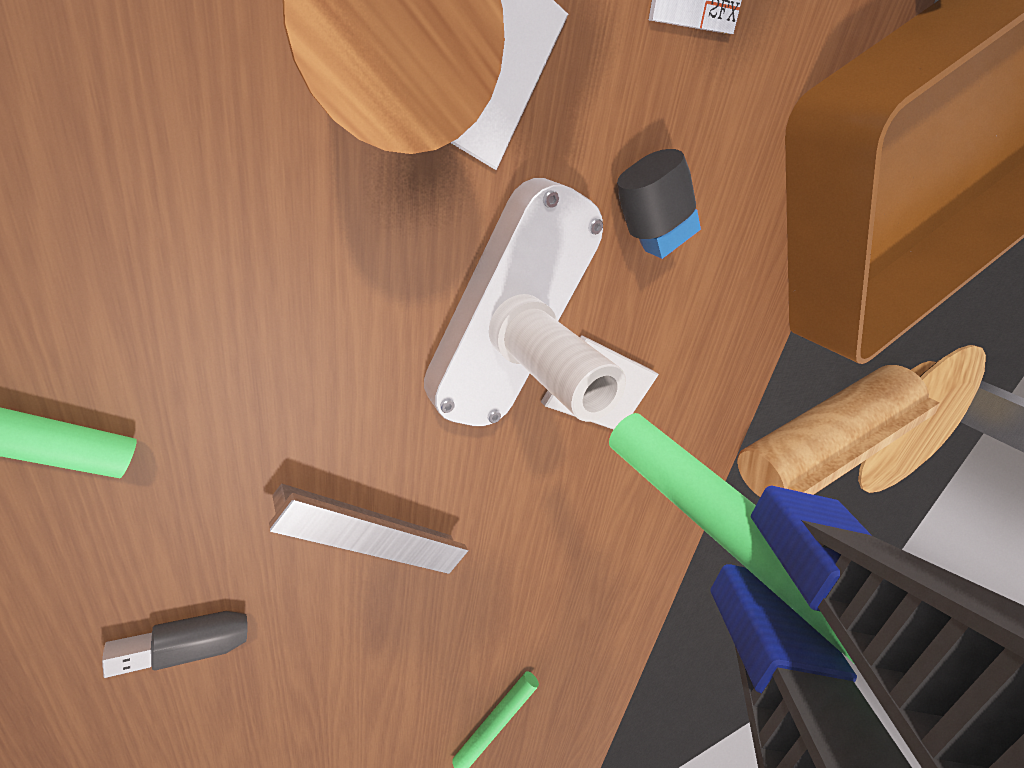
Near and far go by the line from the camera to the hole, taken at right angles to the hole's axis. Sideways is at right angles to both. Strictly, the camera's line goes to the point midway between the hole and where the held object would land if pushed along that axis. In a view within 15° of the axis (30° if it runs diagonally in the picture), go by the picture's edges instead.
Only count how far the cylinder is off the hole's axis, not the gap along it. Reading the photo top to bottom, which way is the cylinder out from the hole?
Toward the bottom

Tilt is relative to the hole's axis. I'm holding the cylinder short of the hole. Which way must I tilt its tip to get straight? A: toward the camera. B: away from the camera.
B

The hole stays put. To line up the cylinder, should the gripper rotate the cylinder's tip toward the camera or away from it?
Rotate the tip 8° away from the camera.

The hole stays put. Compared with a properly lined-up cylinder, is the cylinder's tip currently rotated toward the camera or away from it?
The tip is rotated 8° toward the camera.
